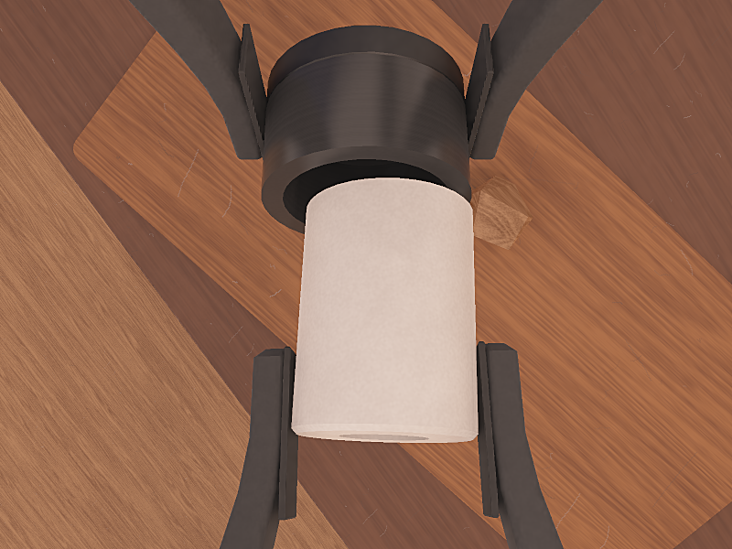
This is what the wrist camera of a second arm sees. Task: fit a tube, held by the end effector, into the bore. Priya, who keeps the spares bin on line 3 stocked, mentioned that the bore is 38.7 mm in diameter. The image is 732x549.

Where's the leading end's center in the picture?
(389, 216)

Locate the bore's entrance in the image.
(366, 202)

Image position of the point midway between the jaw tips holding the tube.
(384, 350)

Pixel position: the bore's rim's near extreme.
(364, 159)

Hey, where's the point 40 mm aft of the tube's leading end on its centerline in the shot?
(385, 391)

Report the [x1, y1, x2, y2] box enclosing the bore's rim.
[283, 159, 449, 235]

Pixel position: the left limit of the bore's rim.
(283, 203)

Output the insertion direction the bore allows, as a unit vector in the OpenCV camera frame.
[0.00, -0.94, 0.34]

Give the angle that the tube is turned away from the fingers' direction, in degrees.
3°

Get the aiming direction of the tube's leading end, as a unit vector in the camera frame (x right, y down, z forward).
[0.03, -0.95, 0.32]

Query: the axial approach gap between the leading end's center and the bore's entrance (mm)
3.7 mm

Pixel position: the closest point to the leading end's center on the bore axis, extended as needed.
(366, 217)

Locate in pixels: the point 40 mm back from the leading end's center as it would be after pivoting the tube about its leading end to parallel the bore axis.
(392, 391)

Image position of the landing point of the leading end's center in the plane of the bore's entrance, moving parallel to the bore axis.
(388, 202)

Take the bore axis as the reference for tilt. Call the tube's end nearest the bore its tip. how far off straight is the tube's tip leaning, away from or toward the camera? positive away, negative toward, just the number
-2°

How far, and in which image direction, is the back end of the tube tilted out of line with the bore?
2° to the left

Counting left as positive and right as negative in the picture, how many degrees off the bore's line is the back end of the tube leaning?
2°
